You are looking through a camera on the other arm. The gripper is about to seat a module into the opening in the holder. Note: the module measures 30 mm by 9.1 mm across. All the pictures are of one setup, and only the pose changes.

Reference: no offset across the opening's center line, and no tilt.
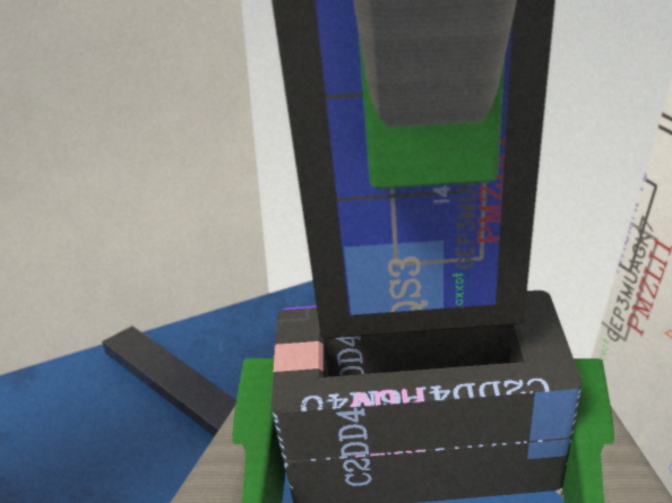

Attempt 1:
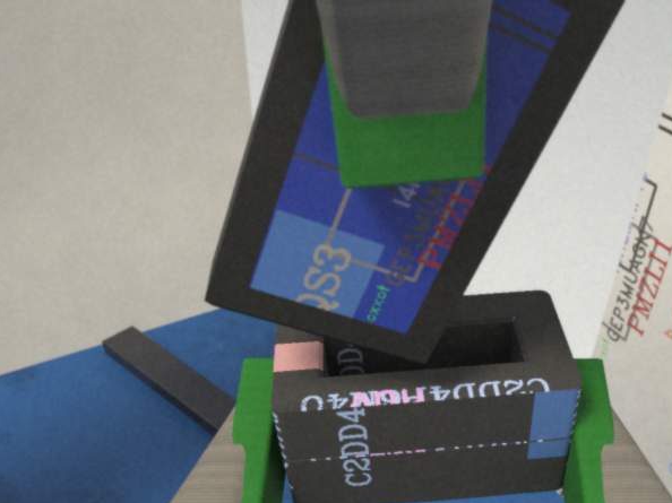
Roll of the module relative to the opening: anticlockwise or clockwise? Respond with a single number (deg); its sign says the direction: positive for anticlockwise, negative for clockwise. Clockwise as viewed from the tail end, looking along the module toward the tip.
0

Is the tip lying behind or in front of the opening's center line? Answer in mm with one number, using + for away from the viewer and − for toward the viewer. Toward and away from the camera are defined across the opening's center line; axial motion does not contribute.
-9.0

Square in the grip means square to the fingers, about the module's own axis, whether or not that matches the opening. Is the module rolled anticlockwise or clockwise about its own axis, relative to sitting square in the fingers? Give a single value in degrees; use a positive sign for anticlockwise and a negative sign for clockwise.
0

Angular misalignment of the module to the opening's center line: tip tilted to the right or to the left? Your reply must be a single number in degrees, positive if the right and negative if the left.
-25
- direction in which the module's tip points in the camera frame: [-0.40, 0.70, 0.58]

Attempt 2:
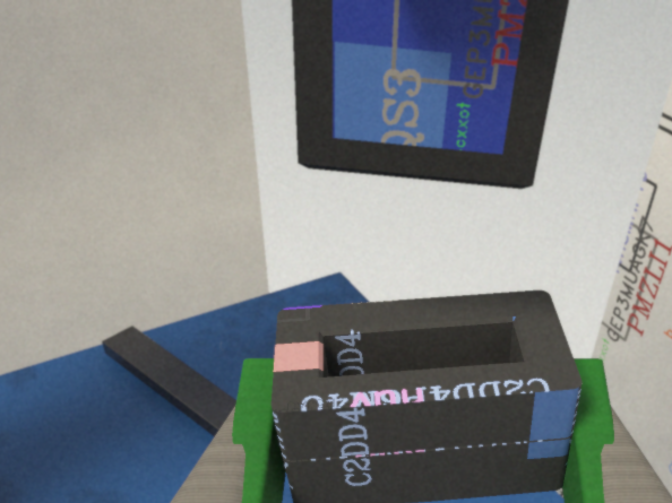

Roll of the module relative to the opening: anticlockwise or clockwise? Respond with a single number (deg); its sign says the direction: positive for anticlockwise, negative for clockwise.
-8

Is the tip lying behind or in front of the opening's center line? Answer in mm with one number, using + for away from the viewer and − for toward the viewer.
+2.1

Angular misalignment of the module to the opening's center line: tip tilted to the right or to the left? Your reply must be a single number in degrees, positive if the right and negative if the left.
-6
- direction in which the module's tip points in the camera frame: [-0.08, 0.72, 0.69]
